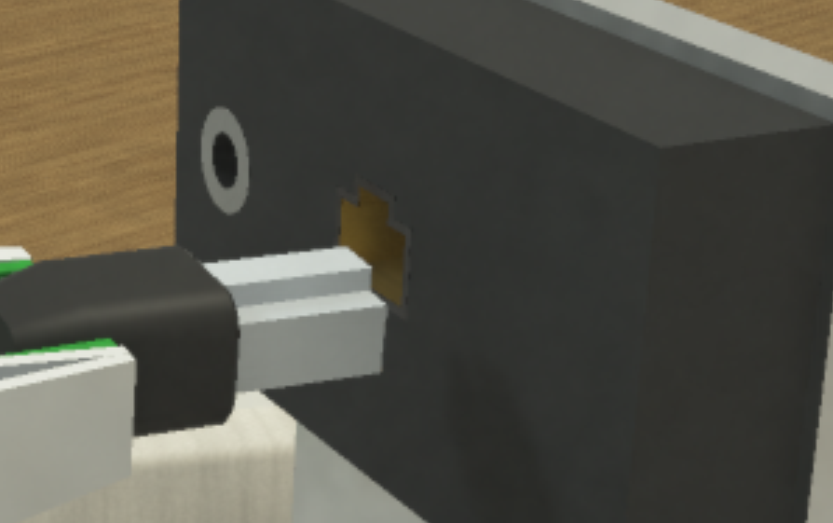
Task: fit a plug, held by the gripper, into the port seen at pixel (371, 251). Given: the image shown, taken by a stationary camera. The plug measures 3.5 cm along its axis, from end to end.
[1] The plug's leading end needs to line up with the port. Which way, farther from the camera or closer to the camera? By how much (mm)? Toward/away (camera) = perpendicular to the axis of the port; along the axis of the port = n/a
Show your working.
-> Leading end at [356, 312], port at [371, 251]
Gap along the axis ≈ 9.3 mm
Pushed straight in, it lands at [444, 298]
Its miss has a component of 65.1 px closer to the camera
Scale that way ≈ 5.26 px/mm
Offset = 65.1 / 5.26 = 12.4 mm
=> farther, 12.4 mm
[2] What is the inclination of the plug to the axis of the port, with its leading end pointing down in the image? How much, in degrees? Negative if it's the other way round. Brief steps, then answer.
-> Leading end at [356, 312]
20 mm back along its center line: [151, 339]
If it were straight, that would be at [156, 344]
The difference has a component of 5.2 px up in the image
At about 11.51 px/mm, that's 5.2 / 11.51 = 0.5 mm
Its tail end leans asin(0.5 / 20) = 1° that way, so its leading end points down in the image
=> 1
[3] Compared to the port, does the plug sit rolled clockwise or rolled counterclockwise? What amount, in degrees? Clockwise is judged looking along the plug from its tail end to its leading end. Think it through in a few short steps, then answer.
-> Across its leading end, its midline runs from [352, 356] to [360, 268]
Matched to the port, that would run from [354, 357] to [358, 267]
So it's rolled about 4° clockwise
=> clockwise, 4 deg
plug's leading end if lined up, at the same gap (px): [286, 264]
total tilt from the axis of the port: 3 deg
